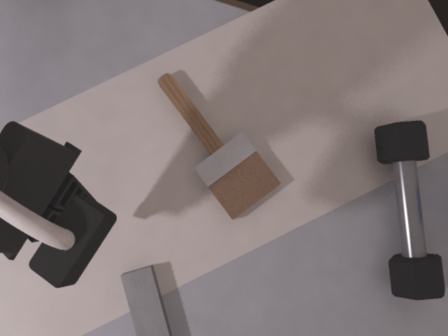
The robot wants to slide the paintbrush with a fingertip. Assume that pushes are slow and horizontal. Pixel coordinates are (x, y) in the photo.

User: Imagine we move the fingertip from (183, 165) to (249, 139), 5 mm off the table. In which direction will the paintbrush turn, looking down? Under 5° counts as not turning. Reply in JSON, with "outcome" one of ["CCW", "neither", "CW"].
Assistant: {"outcome": "CW"}
